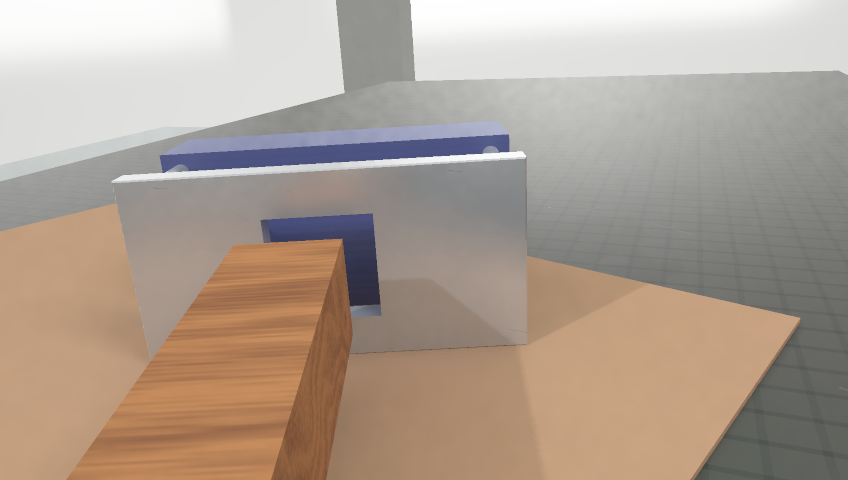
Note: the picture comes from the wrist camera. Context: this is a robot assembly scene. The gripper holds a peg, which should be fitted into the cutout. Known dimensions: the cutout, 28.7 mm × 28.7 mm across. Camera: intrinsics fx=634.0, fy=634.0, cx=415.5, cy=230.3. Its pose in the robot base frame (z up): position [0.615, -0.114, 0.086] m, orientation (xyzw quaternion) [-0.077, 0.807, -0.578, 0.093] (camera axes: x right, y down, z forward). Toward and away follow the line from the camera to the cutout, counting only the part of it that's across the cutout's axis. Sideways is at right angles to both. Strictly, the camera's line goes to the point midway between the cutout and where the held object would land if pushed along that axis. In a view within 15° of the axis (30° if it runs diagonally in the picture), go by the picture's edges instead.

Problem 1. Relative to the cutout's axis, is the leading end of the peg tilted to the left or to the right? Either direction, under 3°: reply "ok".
ok
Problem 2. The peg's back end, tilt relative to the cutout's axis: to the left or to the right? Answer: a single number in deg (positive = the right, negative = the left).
1
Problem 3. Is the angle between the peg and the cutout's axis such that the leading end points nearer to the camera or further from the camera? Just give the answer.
Nearer
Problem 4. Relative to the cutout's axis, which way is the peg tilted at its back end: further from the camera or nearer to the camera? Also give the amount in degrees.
2° further
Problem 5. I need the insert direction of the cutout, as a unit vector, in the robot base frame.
[0.23, -0.97, 0.00]
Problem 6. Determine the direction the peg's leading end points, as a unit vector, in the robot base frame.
[0.23, -0.97, 0.04]
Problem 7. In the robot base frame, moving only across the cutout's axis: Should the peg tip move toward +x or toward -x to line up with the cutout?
-x
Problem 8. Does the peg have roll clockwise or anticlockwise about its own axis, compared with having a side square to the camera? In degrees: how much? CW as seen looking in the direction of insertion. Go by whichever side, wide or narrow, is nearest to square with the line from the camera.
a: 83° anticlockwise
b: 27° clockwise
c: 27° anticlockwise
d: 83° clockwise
c
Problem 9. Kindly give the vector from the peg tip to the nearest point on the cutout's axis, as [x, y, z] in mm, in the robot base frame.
[-4.1, -1.0, -1.0]
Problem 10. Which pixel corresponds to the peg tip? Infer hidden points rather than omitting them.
[296, 288]
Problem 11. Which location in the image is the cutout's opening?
[322, 269]
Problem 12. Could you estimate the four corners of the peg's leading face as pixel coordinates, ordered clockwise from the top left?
[241, 247], [338, 241], [348, 327], [255, 332]
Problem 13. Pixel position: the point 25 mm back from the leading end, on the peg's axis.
[274, 343]
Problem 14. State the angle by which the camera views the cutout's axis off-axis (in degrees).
23
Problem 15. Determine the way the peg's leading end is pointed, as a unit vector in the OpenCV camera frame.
[0.00, -0.36, 0.93]
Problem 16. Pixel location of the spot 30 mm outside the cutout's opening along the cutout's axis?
[303, 320]
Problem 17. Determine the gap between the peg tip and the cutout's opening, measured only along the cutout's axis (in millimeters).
14
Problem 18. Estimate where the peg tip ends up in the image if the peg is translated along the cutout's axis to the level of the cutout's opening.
[305, 266]
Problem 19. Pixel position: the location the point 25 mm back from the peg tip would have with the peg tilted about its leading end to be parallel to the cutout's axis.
[273, 338]
